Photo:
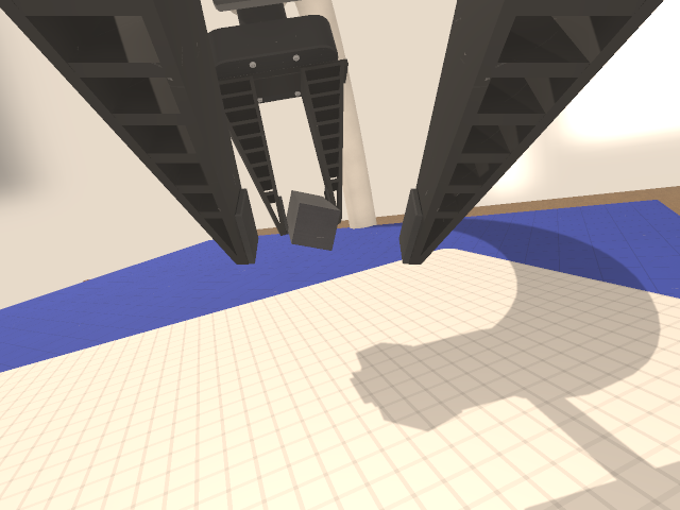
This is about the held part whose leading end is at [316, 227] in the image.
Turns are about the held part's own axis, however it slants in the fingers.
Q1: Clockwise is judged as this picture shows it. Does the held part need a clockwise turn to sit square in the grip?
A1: No
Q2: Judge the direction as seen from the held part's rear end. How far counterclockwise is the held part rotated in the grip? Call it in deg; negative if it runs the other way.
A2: 22.4
